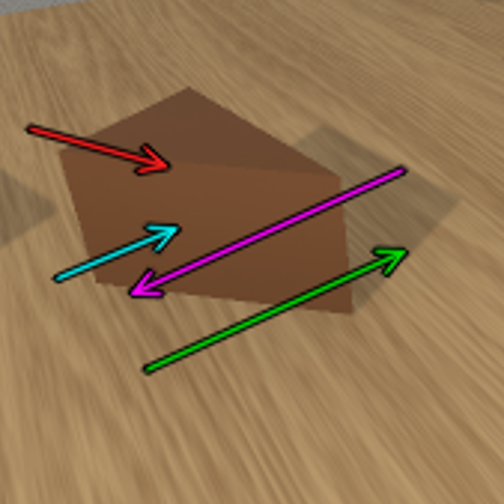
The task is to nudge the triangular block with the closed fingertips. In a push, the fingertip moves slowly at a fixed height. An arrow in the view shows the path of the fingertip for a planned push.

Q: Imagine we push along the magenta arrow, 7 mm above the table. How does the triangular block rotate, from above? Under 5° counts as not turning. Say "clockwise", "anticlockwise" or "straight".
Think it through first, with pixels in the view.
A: The push goes from (402, 170) to (133, 293).
In the view, it goes mostly left.
The center of mass is at (205, 202). Projected to the push's height, it's at (212, 239).
The push's line passes below the center of mass.
Pushing left, below the center of mass, turns it clockwise.
Answer: clockwise
